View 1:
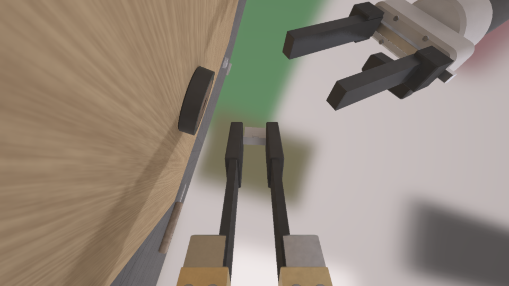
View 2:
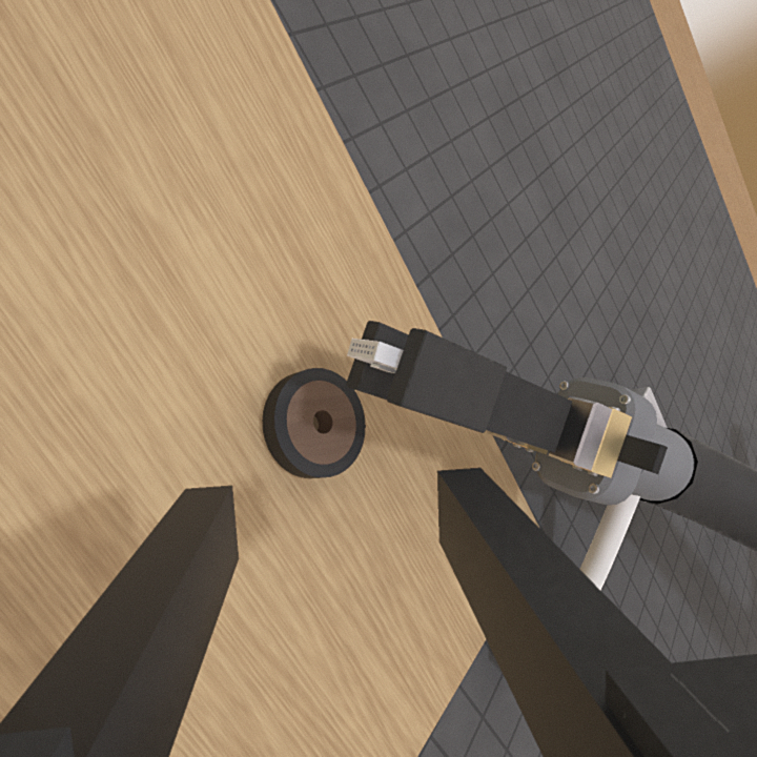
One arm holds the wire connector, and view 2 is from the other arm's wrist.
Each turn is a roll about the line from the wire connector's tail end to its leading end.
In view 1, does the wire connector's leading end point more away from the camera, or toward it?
away
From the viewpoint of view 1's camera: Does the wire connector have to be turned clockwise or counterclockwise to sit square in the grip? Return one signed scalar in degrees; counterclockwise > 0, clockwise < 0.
+3
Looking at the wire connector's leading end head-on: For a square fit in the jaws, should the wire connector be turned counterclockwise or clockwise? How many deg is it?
clockwise, 3 deg
